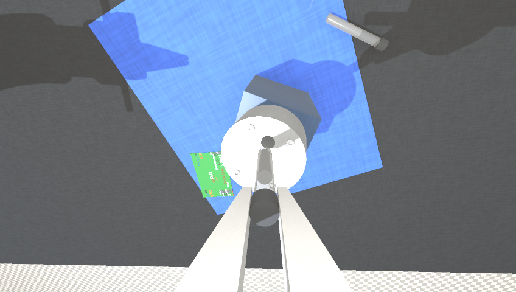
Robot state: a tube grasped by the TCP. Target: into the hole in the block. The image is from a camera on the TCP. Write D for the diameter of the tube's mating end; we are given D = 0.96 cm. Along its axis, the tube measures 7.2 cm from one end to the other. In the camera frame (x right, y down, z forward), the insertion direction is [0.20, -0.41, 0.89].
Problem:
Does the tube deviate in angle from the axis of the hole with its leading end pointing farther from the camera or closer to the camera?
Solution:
farther

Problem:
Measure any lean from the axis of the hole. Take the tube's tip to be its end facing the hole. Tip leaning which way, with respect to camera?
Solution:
Away from the camera.

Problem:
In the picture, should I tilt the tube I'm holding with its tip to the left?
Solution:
No

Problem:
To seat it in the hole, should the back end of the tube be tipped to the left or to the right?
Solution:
left

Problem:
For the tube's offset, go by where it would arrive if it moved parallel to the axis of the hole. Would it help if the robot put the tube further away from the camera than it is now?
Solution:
No

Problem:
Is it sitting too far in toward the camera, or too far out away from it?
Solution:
Too far out away from it

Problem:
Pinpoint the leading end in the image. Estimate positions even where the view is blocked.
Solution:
[264, 153]

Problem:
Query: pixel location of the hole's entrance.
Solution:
[268, 142]

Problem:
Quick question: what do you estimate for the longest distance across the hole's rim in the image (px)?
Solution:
14

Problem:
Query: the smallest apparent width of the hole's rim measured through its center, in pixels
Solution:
13

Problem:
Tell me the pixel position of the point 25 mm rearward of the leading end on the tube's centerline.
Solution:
[264, 166]

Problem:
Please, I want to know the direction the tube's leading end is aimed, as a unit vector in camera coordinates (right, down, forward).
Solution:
[0.02, -0.28, 0.96]

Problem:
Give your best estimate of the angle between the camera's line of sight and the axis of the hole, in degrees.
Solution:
25.4

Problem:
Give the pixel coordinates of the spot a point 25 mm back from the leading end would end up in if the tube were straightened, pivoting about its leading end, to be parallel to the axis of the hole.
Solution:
[257, 171]

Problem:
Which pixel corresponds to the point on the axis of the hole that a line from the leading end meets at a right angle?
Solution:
[265, 149]

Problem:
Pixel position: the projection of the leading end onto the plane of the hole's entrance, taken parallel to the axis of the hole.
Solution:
[267, 146]
